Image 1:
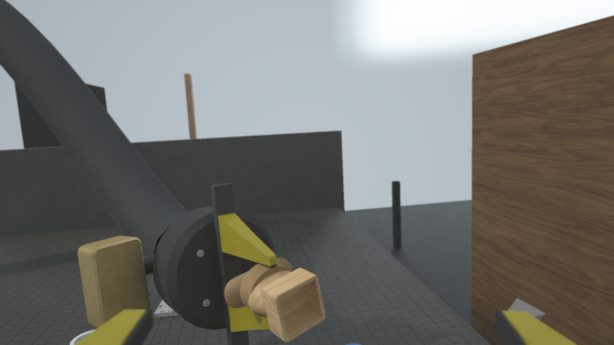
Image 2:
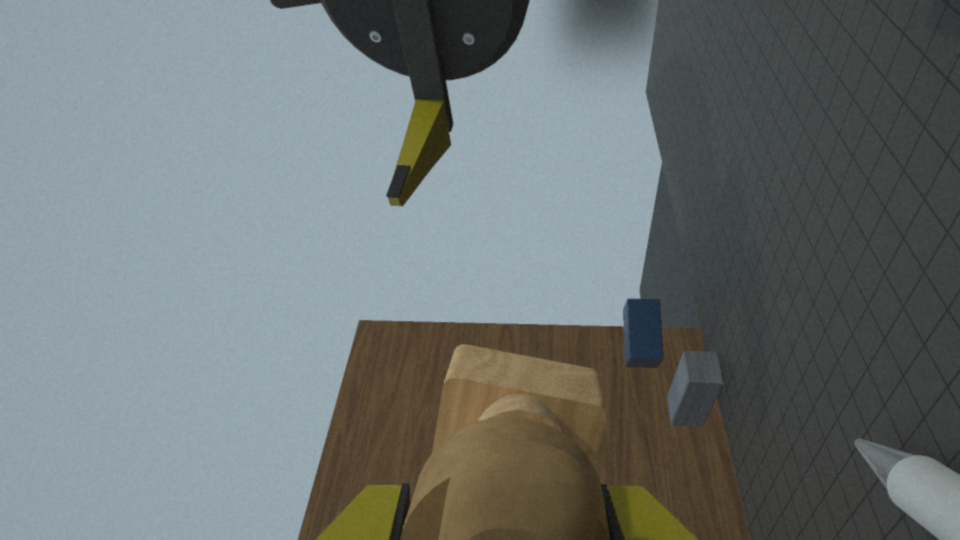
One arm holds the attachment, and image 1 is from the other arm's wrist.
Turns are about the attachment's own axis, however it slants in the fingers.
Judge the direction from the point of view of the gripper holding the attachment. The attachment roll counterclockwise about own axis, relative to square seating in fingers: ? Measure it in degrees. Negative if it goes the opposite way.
-10

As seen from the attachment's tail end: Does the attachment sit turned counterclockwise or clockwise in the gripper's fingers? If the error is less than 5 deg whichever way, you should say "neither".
Clockwise

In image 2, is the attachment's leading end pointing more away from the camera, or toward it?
Away
